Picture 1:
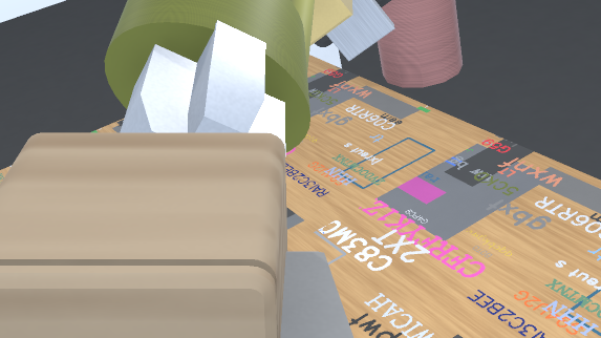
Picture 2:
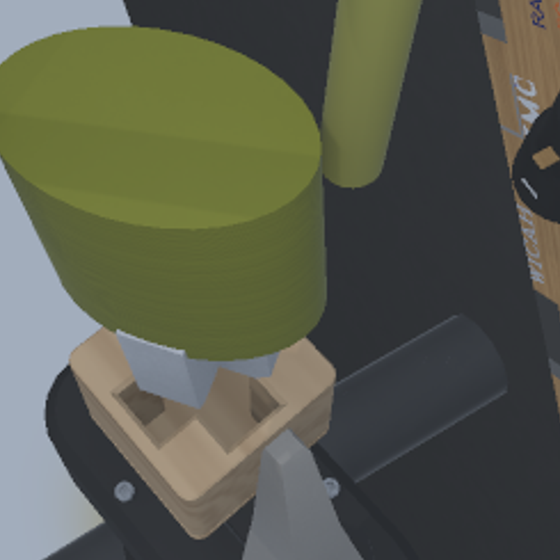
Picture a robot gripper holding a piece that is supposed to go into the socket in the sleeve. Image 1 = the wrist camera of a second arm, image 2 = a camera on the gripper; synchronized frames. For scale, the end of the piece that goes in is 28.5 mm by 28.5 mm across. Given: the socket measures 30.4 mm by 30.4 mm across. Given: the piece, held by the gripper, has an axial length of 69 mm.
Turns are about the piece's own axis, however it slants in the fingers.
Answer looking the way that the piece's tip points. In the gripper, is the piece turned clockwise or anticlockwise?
clockwise
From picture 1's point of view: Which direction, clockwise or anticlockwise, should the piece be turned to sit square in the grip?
clockwise
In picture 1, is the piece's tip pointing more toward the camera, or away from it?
toward
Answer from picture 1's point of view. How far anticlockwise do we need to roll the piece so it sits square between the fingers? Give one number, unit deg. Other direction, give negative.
-23
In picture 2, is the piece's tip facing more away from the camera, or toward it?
away
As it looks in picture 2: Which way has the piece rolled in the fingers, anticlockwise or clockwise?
clockwise
